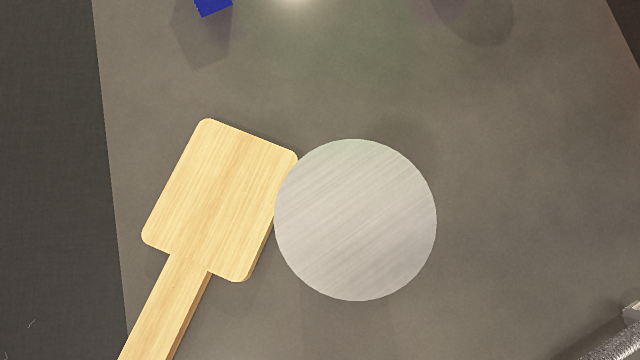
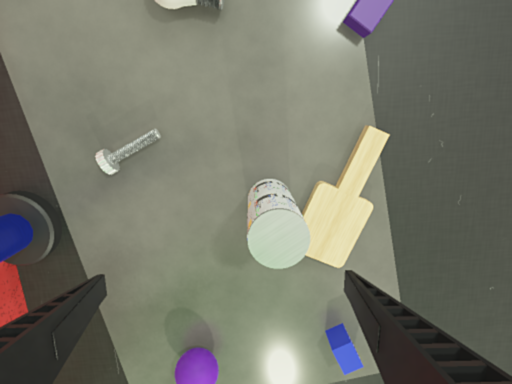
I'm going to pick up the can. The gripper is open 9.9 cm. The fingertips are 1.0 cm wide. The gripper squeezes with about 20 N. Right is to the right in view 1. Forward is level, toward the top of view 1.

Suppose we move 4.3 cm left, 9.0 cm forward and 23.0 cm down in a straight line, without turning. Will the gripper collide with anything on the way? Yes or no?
No
